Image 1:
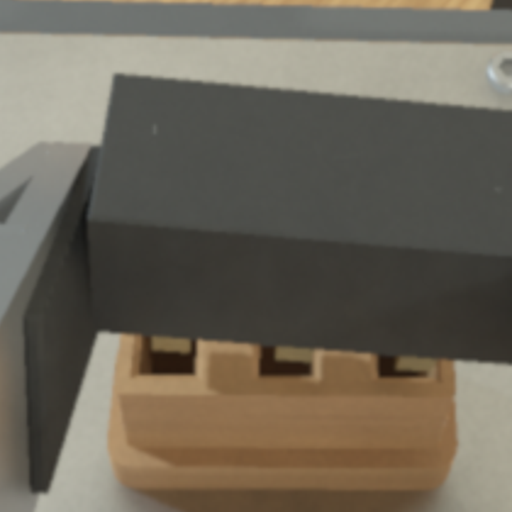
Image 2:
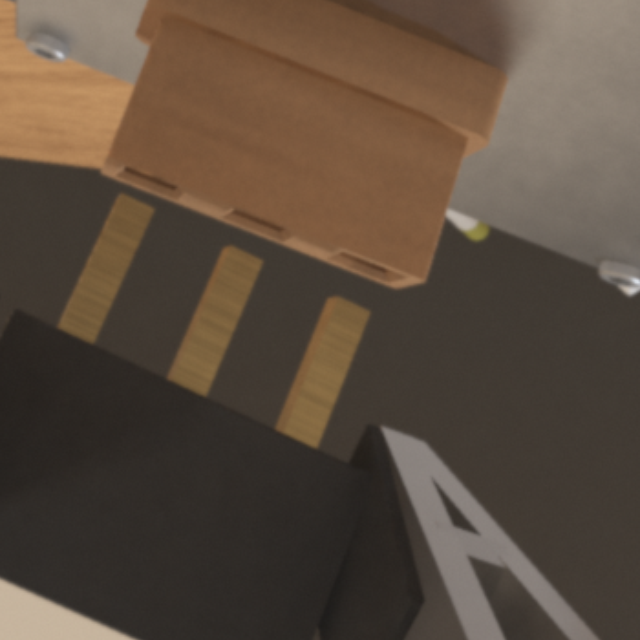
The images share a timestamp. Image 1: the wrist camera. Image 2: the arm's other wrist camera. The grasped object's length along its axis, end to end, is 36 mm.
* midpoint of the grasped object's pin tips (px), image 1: (294, 342)
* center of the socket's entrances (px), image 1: (287, 345)
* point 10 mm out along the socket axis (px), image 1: (289, 304)
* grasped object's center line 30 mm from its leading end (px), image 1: (328, 199)
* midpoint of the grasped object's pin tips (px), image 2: (243, 254)
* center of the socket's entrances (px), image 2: (258, 225)
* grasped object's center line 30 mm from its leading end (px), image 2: (118, 545)
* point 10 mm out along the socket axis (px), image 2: (225, 318)
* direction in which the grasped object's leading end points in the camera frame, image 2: [0.41, -0.87, 0.27]
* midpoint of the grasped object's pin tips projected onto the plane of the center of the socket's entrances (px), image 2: (254, 221)
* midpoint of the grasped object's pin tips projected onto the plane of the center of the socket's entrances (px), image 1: (293, 356)

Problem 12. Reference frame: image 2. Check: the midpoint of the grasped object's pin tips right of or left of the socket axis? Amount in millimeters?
0 mm

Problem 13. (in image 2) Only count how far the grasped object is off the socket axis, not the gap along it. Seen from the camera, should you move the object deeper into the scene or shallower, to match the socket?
Deeper

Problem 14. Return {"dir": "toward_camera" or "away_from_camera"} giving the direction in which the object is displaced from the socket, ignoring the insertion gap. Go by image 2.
{"dir": "toward_camera"}

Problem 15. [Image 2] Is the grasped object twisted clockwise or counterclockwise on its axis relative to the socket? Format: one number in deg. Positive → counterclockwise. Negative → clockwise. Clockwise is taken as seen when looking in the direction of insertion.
-2.4

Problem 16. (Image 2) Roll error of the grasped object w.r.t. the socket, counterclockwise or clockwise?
clockwise

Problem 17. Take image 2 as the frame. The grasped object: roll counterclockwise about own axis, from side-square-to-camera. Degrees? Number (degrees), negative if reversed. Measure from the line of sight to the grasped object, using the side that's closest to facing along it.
-9.9

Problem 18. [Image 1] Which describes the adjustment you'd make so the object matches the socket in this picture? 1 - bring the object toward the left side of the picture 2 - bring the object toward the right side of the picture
1

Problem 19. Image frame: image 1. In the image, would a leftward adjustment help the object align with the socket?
Yes
